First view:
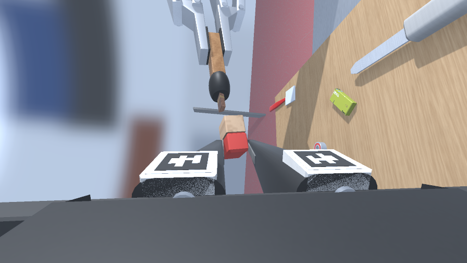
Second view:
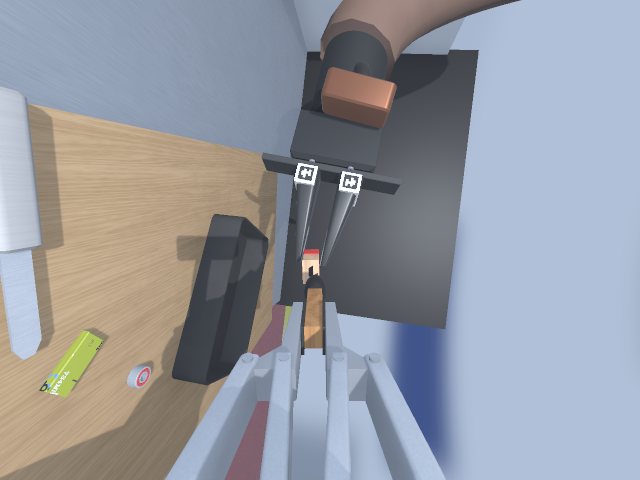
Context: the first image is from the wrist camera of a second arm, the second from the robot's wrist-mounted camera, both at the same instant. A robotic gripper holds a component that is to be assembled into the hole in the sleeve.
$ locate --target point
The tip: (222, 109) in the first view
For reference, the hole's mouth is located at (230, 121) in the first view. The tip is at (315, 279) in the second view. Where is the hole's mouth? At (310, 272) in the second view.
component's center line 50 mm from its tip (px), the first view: (214, 53)
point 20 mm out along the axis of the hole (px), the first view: (226, 96)
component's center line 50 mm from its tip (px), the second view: (314, 319)
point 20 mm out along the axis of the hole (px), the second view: (309, 284)
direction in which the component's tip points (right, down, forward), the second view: [0.00, -0.33, 0.94]
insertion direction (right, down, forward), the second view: [0.00, -0.33, 0.94]
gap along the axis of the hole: 10 mm
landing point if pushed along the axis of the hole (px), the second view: (316, 272)
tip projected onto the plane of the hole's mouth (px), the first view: (224, 122)
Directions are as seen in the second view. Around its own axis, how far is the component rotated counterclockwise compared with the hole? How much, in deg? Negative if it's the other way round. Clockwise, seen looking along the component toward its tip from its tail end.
-0.5
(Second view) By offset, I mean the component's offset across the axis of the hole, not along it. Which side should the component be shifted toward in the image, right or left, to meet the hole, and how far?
Left, 4 mm
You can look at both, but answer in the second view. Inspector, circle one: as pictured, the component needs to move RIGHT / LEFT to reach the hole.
Left
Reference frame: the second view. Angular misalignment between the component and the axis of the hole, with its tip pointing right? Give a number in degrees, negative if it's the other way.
0.0
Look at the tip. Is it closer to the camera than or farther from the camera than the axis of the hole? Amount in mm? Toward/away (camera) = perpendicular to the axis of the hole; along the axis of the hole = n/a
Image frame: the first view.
closer, 1 mm
